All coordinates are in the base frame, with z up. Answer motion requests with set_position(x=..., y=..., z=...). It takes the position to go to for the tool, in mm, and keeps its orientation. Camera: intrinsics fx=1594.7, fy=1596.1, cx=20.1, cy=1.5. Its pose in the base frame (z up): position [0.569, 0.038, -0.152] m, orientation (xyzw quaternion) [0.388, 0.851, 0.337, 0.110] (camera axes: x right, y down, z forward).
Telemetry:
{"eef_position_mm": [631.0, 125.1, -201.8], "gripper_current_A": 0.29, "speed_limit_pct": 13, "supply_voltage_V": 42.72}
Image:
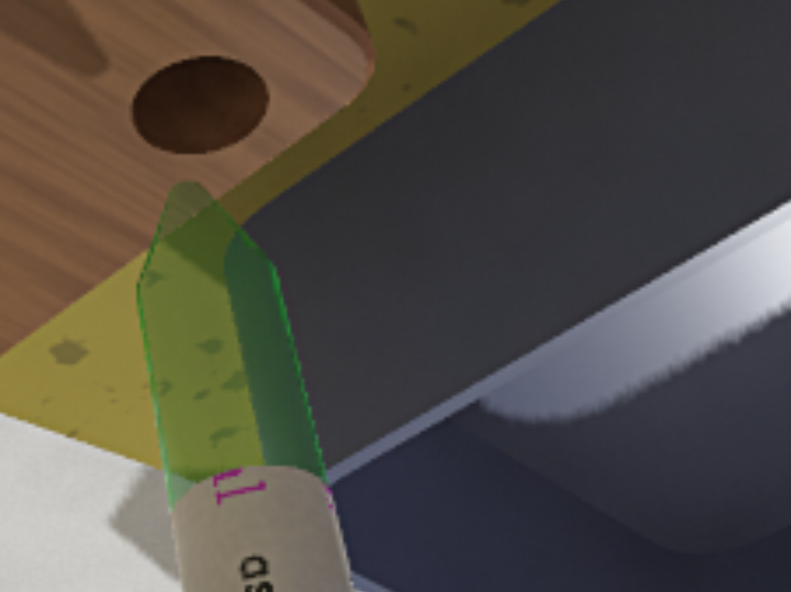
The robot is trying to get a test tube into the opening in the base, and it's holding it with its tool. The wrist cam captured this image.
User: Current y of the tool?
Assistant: 125.1
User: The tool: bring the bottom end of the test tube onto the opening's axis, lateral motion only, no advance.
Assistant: set_position(x=626.9, y=124.0, z=-201.8)
